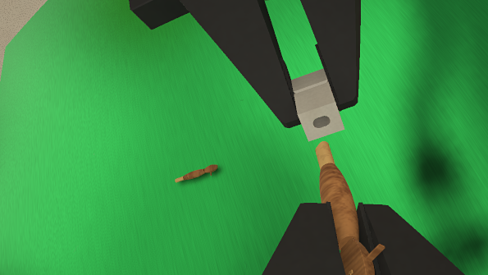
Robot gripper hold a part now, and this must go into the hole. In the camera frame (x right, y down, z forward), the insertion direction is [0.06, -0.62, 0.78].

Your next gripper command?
Tilt the part's rear end 4.1 deg away from the camera, pivoting on its tip. Turn it 36.5 deg clockwise, as seen from its rear end. Shift the part 1.6 mm right and 2.3 mm towards the camera. Then slide it straight in.
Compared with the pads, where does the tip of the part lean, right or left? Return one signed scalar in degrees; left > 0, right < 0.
0.6
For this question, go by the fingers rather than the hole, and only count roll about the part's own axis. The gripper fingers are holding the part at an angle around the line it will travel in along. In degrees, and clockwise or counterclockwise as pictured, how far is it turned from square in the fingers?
28.9 degrees, clockwise
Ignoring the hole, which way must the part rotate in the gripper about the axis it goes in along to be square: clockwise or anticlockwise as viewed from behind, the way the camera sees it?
anticlockwise
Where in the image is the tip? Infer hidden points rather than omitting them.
(321, 147)
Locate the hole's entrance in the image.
(321, 122)
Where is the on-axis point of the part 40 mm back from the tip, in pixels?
(350, 249)
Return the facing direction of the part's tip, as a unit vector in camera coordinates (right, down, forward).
[0.06, -0.56, 0.83]
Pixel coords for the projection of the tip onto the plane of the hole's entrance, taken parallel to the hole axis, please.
(317, 130)
